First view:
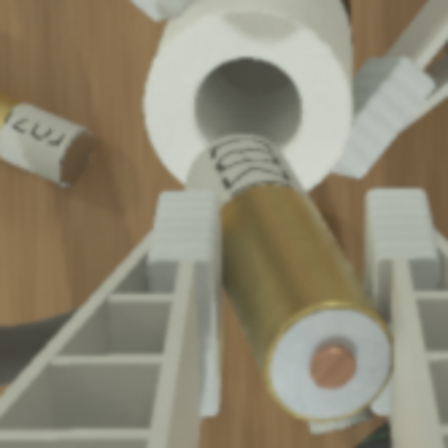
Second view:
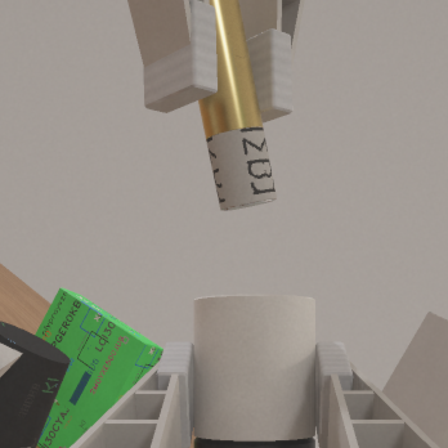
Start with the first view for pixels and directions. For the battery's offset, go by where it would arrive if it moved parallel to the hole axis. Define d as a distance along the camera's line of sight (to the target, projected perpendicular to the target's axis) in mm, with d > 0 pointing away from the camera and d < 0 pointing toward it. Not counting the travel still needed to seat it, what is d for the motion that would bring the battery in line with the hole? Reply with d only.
-2
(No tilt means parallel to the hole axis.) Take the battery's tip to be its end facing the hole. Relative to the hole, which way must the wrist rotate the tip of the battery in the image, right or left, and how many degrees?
Right, 14.6 degrees
